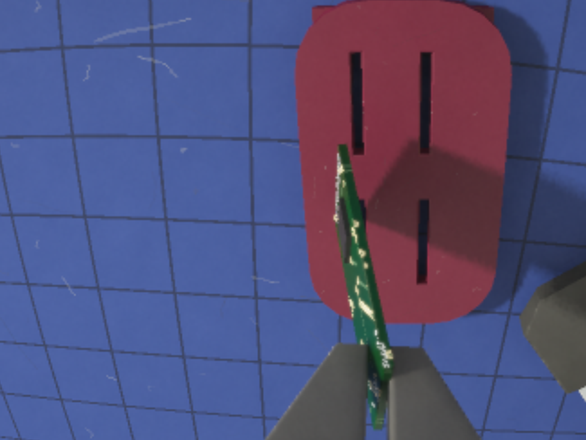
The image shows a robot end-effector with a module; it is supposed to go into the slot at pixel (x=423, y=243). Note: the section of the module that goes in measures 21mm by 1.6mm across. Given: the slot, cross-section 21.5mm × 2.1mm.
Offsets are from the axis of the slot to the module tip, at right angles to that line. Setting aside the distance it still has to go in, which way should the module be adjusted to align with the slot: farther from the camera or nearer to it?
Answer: Farther
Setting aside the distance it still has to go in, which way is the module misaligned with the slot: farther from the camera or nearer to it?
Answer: Nearer
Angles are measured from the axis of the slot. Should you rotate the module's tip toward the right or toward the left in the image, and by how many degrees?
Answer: Toward the right, 11°
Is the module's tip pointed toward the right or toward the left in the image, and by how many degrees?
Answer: Toward the left, 11°
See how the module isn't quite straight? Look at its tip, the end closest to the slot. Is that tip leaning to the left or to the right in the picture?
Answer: Left
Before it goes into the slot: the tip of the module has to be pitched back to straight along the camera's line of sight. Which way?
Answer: Away from the lens
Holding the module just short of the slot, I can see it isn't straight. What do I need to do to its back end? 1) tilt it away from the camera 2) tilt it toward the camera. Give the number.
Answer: 2
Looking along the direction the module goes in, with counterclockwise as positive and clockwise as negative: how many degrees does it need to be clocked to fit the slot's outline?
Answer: 4°
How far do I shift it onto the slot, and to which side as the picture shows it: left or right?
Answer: 17.5 mm to the right
